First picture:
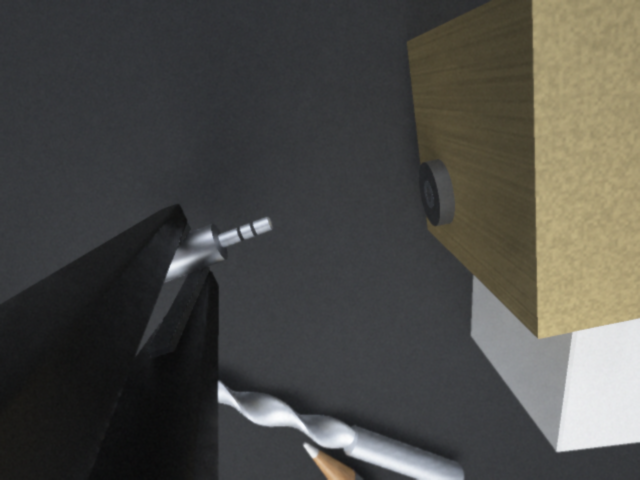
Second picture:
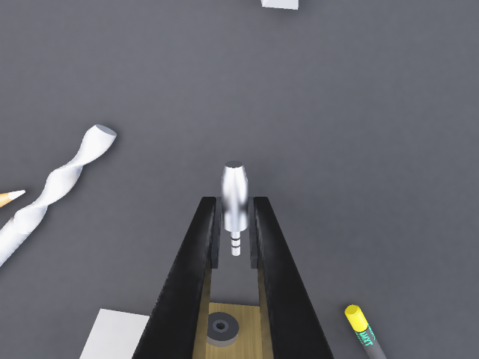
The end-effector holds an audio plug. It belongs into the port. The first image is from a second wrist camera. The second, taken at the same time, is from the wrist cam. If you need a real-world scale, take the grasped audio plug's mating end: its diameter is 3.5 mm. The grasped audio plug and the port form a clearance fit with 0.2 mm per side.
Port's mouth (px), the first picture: (428, 194)
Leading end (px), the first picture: (271, 222)
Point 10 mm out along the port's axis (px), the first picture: (390, 202)
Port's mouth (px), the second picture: (220, 325)
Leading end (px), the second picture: (235, 253)
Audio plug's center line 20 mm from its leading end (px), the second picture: (235, 211)
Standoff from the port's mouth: 41 mm
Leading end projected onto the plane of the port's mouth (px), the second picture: (224, 328)
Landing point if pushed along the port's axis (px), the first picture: (430, 189)
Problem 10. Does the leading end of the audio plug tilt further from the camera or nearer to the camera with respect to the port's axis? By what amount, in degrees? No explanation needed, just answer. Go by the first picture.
0°
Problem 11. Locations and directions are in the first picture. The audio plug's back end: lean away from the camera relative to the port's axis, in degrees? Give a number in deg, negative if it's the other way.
0
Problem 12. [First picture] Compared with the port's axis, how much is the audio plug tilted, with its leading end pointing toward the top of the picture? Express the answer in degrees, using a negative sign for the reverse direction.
9
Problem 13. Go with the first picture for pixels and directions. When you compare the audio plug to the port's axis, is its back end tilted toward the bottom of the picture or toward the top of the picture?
Down
